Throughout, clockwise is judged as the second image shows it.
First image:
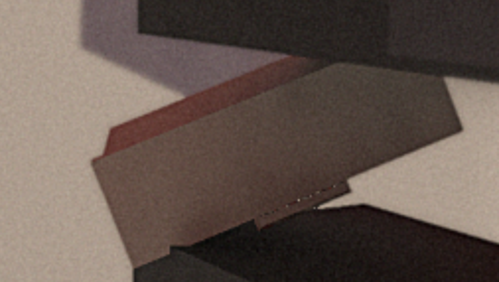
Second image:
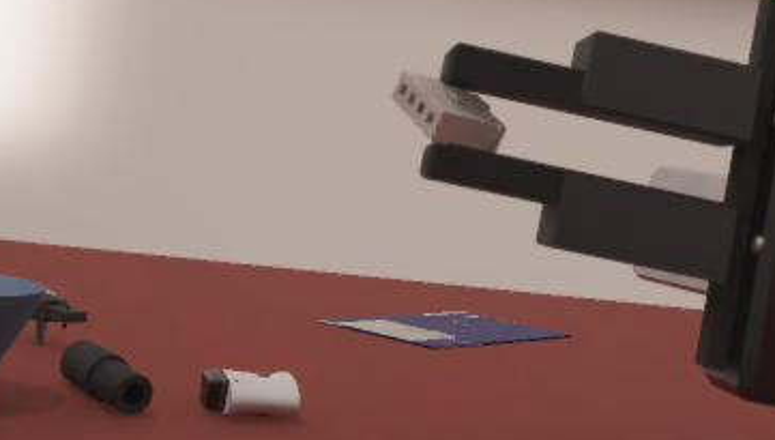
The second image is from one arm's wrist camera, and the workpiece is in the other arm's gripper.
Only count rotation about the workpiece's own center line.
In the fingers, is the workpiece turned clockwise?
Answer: Yes
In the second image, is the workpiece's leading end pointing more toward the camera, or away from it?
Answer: Toward
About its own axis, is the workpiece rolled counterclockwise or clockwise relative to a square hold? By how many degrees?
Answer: Clockwise, 23°
